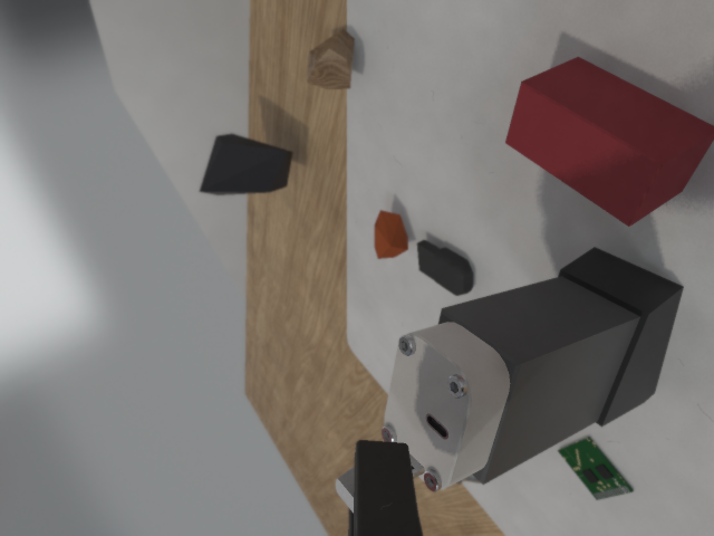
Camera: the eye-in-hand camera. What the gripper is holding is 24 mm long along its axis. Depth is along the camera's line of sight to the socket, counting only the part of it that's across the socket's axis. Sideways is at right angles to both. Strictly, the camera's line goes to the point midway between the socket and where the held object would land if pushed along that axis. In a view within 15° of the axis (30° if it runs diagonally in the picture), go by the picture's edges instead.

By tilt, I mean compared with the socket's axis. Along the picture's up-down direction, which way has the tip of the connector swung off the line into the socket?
Upward
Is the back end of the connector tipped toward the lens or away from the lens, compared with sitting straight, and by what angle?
Away from the lens, 3°
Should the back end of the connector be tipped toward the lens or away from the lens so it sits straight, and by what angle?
Toward the lens, 3°
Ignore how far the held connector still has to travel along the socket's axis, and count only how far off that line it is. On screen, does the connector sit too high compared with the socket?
No
